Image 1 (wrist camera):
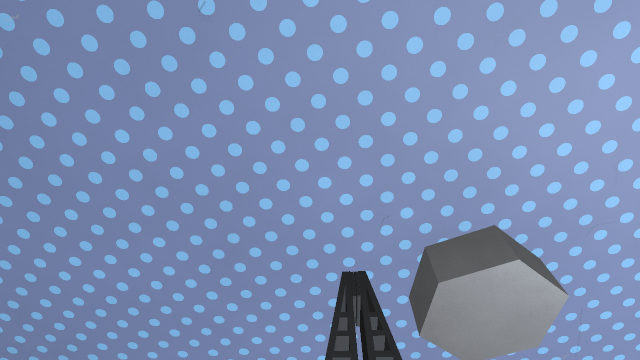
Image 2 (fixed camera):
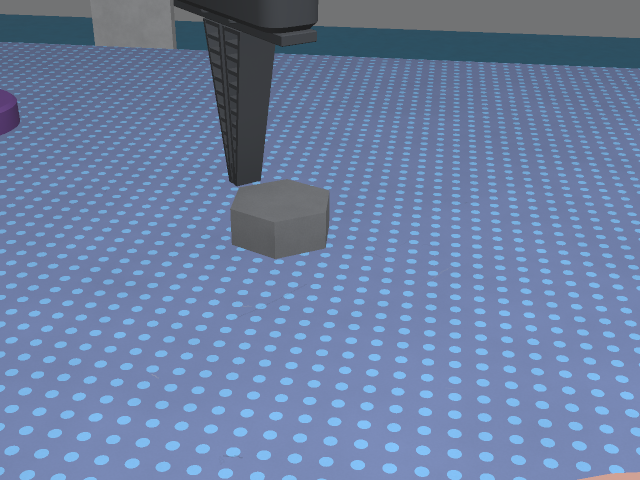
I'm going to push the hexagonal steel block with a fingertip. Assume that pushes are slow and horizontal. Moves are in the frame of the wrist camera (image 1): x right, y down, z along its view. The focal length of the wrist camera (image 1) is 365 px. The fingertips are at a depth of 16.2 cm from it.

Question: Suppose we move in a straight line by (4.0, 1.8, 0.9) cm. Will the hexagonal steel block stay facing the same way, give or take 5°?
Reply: No.
